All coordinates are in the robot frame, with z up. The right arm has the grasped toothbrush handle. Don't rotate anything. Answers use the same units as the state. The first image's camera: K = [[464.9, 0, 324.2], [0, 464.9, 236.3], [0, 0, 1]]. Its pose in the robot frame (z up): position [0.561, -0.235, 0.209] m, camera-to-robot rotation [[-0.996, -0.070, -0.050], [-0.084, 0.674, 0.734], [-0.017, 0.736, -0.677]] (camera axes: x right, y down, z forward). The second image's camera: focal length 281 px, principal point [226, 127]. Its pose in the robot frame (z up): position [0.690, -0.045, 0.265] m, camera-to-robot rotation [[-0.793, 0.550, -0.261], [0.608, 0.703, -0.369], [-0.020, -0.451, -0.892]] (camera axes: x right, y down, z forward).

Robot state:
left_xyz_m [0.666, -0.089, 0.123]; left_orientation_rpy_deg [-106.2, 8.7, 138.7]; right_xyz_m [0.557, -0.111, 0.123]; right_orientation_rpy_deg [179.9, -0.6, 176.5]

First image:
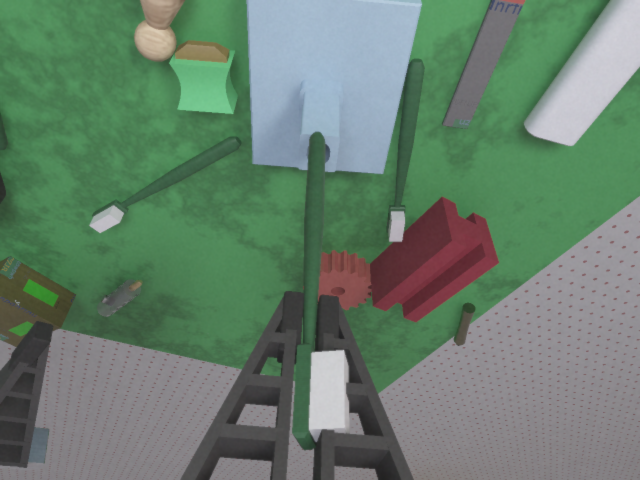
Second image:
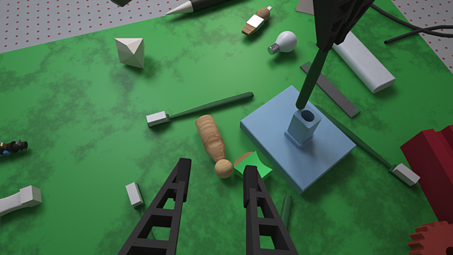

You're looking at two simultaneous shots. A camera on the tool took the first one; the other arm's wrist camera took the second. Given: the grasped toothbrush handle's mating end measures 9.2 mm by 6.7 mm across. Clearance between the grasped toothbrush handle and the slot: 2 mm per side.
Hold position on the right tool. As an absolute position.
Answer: [0.557, -0.111, 0.123]
